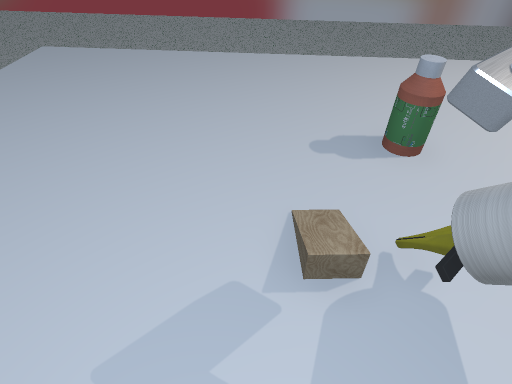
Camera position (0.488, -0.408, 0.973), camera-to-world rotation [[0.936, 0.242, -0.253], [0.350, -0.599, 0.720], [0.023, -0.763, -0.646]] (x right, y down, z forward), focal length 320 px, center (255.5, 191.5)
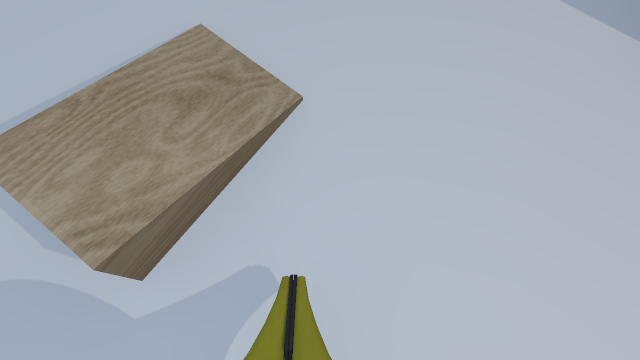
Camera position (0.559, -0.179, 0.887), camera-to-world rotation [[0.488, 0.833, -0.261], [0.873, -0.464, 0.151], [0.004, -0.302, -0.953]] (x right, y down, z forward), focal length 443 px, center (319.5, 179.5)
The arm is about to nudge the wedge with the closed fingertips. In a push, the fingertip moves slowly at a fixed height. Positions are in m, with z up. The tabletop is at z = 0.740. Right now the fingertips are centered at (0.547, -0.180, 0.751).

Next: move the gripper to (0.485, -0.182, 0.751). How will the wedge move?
It slides, and turns counterclockwise by about 25° (seen from above).
